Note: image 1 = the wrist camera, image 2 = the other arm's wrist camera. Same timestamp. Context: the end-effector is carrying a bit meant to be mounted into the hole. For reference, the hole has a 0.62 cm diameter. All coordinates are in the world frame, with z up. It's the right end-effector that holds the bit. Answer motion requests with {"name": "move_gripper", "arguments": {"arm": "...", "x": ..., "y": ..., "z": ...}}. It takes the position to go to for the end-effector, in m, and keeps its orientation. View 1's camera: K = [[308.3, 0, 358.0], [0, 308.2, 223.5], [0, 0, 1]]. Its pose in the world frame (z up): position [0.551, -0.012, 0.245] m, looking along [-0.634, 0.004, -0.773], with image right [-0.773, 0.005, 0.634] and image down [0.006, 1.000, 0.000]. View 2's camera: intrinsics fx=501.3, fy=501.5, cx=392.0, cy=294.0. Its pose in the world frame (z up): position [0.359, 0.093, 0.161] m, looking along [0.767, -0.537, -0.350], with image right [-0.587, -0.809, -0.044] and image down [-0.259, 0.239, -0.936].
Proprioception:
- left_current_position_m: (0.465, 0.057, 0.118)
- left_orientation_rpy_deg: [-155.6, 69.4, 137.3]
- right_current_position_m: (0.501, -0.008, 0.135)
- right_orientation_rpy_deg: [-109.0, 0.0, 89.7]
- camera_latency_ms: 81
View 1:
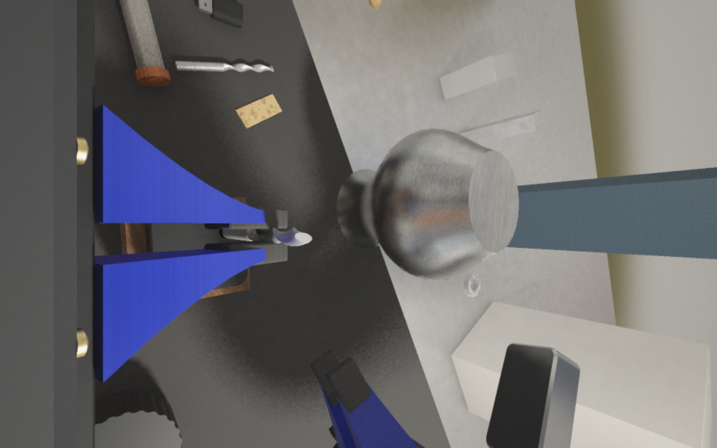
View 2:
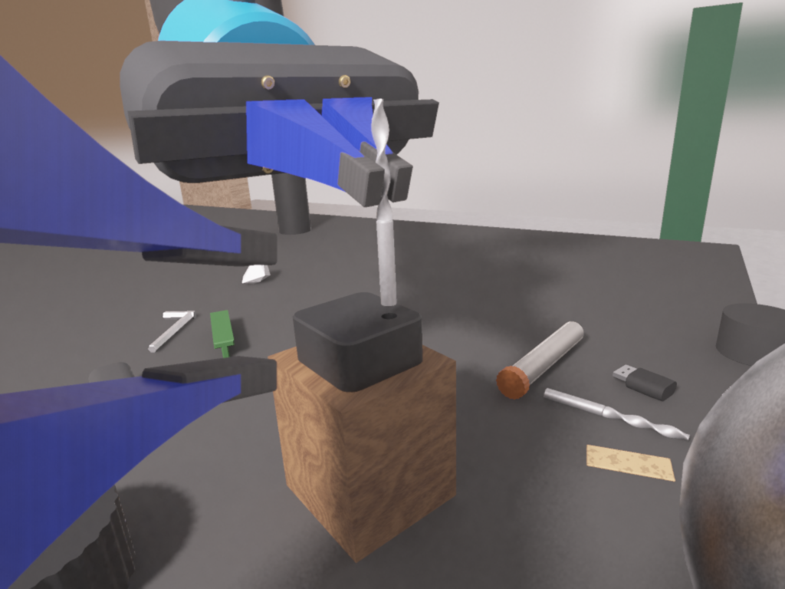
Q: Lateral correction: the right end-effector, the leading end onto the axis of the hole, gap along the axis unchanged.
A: {"name": "move_gripper", "arguments": {"arm": "right", "x": 0.501, "y": -0.008, "z": 0.135}}

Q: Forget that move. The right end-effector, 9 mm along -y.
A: {"name": "move_gripper", "arguments": {"arm": "right", "x": 0.501, "y": -0.017, "z": 0.135}}

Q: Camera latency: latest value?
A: 81 ms
